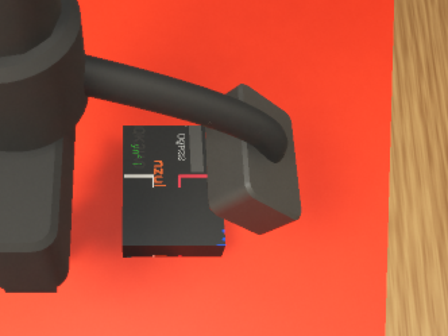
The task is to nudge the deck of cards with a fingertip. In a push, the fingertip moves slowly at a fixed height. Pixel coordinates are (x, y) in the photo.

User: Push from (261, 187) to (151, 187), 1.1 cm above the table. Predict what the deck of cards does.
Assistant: It slides along with almost no turn.
